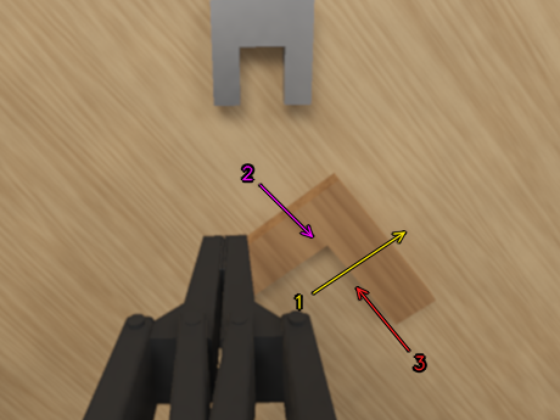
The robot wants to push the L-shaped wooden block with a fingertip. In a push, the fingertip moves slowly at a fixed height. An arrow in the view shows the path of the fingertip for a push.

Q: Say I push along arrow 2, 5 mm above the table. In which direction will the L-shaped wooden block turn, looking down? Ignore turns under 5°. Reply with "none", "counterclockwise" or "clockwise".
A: none
